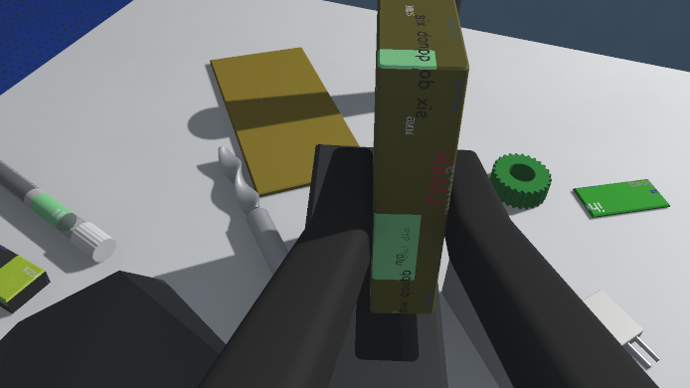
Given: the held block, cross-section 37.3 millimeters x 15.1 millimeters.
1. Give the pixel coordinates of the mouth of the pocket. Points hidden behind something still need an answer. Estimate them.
[386, 296]

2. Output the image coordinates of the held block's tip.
[399, 252]

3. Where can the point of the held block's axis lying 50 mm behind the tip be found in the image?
[411, 96]

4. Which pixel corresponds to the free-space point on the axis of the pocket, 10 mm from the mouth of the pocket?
[389, 274]

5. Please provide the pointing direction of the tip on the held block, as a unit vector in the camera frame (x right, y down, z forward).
[-0.03, 0.78, 0.63]

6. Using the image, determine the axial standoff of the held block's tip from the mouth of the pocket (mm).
19.5 mm

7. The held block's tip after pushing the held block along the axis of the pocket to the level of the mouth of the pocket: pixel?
[393, 296]

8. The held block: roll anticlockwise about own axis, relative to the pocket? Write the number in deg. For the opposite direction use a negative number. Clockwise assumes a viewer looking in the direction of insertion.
0

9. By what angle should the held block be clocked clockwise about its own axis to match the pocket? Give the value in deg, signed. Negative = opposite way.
0

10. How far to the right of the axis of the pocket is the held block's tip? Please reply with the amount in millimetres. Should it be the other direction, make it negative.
+1.9

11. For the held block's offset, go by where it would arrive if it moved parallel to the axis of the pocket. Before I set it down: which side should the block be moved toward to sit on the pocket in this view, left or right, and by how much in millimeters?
Left, 1.9 millimeters

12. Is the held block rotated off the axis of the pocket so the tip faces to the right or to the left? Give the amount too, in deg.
Right, 3°

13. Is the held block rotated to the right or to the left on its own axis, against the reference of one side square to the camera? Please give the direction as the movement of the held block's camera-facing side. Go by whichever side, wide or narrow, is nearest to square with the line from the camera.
Right

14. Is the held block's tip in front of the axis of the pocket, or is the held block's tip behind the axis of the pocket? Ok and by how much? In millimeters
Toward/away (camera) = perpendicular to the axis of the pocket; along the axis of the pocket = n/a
Behind, 0.3 mm
